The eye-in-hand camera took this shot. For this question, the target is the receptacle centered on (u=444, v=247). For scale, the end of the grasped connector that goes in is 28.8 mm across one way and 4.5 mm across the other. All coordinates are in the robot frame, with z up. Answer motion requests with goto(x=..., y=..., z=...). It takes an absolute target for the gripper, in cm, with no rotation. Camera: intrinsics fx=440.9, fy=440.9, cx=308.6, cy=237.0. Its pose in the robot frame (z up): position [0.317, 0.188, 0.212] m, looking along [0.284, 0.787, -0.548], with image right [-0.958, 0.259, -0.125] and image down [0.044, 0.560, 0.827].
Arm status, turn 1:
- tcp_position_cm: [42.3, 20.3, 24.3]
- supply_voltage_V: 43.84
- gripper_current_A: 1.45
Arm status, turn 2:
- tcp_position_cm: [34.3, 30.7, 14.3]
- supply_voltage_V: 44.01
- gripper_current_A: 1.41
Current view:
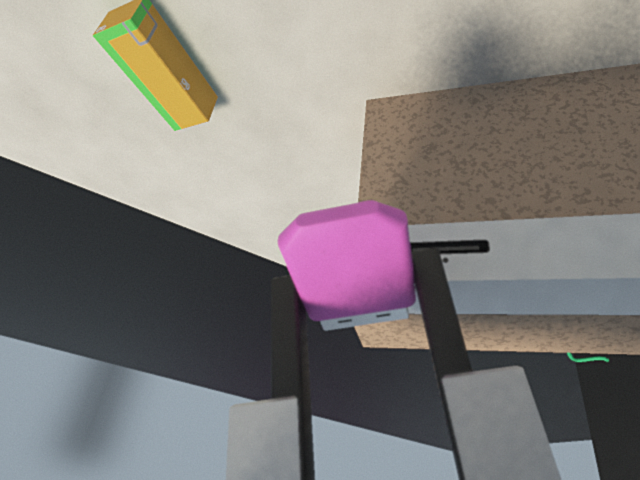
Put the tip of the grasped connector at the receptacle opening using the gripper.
goto(x=31.6, y=31.0, z=11.3)
